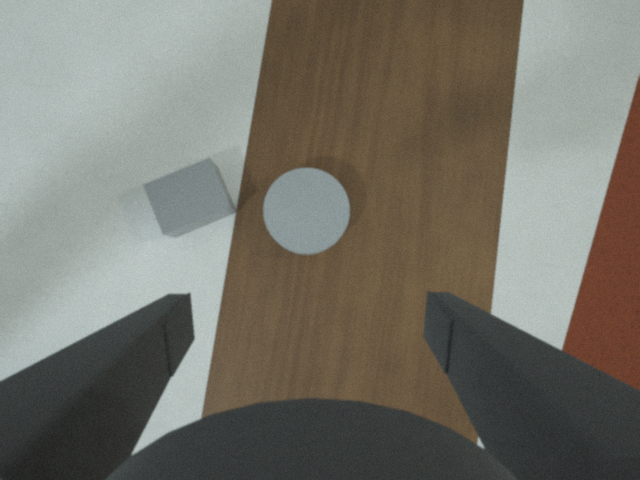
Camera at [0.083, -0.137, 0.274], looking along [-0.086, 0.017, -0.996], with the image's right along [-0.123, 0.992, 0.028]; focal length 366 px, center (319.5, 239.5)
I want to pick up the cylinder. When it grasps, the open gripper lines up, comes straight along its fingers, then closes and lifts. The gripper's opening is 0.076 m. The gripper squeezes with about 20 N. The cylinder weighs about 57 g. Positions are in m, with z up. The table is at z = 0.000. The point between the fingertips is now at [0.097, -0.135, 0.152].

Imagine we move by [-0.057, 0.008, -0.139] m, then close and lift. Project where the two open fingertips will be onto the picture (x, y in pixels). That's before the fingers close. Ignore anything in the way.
[277, 214] and [383, 214]

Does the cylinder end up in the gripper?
No.

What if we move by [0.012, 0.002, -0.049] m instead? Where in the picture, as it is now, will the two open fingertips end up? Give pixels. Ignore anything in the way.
[228, 330] and [394, 329]

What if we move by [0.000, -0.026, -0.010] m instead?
[128, 303] and [344, 302]
